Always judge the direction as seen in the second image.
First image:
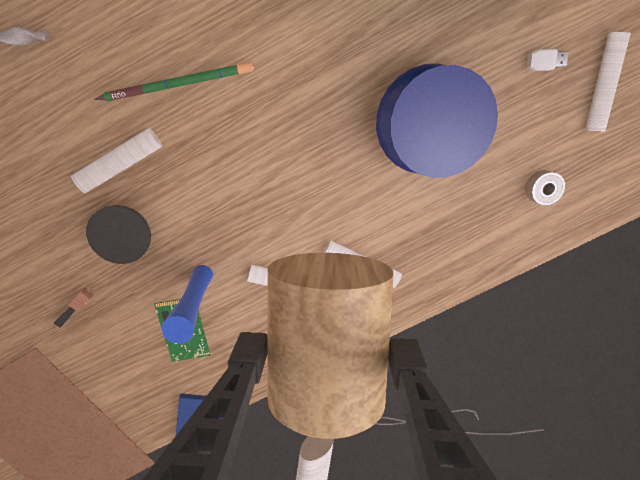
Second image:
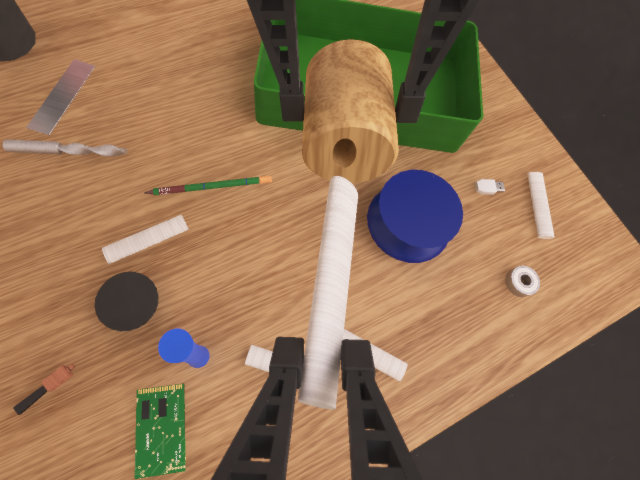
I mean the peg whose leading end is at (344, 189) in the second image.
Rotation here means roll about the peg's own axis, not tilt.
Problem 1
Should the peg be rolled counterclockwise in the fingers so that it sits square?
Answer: No
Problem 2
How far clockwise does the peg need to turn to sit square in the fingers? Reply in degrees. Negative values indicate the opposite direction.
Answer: 26
